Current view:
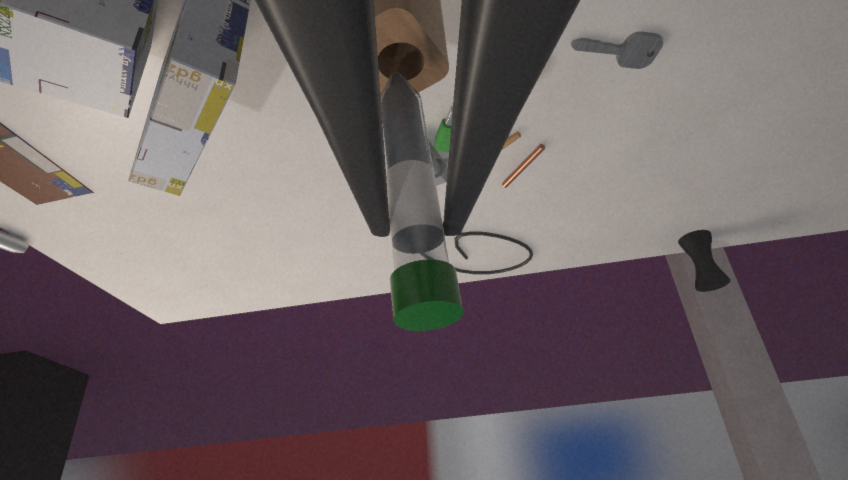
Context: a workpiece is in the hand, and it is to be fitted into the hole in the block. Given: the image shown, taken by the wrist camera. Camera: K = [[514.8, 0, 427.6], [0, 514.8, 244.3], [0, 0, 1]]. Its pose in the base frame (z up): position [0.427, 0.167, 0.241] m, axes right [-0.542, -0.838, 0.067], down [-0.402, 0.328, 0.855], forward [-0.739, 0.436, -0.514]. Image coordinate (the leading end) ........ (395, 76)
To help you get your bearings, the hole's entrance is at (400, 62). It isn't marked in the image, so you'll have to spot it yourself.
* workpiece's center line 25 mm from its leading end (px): (401, 118)
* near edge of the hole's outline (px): (399, 42)
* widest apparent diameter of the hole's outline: 47 px
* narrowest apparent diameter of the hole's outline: 39 px
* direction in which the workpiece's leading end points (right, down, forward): [-0.12, -0.84, 0.52]
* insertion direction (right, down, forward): [-0.07, -0.86, 0.51]
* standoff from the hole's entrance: 0 mm
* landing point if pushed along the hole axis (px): (395, 75)
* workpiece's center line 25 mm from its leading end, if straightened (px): (398, 119)
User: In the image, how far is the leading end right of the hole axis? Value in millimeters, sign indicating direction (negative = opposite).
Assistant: -2
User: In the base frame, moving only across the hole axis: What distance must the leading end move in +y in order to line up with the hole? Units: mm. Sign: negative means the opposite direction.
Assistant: -6
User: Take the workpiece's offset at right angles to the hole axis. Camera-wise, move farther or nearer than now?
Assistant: Nearer
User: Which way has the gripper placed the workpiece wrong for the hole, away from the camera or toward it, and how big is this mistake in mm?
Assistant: Away from the camera, 7 mm.
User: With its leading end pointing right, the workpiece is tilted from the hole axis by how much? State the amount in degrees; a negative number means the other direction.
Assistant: -3
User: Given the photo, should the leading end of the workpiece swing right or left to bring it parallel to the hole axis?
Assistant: right
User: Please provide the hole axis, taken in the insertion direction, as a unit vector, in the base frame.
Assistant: [0.00, 0.00, -1.00]
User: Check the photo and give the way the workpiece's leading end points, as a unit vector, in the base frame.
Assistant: [0.02, 0.06, -1.00]
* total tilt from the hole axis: 3°
